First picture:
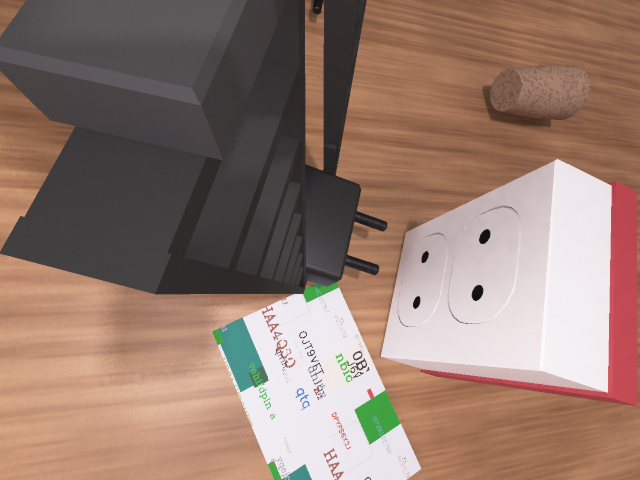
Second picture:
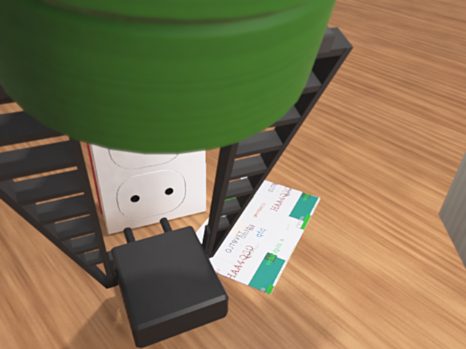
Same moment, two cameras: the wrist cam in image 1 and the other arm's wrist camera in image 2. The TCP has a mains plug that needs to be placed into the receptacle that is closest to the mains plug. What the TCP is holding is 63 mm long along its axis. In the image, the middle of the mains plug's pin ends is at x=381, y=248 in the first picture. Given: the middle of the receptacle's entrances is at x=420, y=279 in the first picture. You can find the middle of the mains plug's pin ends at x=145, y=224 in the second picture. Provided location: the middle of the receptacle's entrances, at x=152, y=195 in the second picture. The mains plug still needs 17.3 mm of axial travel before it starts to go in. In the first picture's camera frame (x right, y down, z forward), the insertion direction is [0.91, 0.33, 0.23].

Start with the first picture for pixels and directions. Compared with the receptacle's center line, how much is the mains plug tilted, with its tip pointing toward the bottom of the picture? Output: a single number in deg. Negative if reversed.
-2
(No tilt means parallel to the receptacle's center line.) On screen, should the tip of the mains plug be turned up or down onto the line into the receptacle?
down
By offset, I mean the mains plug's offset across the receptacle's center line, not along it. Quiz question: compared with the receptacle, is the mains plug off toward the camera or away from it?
Away from it
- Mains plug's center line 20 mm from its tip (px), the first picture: x=336, y=232
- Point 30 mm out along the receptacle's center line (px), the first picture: x=353, y=254
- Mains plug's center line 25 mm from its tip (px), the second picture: x=158, y=258
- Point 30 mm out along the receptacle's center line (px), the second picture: x=166, y=230
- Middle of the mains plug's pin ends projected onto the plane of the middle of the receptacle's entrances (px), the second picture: x=138, y=204
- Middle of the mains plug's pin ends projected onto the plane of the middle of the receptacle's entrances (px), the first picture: x=418, y=262
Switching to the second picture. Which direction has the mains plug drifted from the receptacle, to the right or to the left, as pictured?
It has drifted to the left.
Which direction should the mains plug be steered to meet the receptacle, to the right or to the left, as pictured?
It should be steered to the right.
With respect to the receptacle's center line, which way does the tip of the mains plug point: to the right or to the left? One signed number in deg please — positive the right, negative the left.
-1
